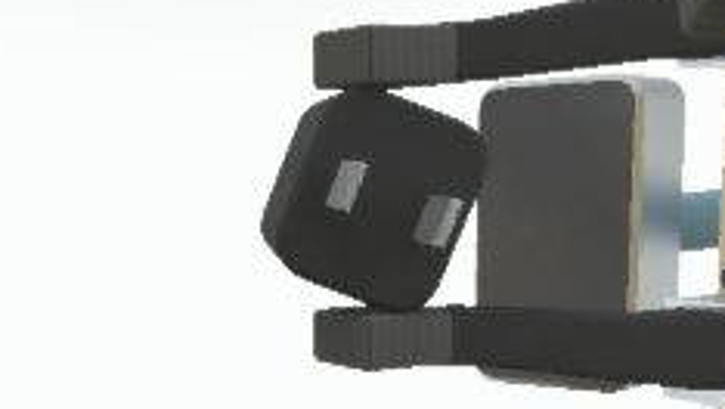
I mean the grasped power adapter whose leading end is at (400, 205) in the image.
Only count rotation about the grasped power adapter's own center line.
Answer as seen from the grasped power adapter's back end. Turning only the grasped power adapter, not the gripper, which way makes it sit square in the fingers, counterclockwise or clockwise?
clockwise
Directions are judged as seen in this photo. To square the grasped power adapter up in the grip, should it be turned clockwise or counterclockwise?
counterclockwise
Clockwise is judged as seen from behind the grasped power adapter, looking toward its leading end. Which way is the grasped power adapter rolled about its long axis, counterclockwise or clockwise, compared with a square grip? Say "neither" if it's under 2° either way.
counterclockwise
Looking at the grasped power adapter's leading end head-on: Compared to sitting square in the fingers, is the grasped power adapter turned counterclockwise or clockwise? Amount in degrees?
22° clockwise
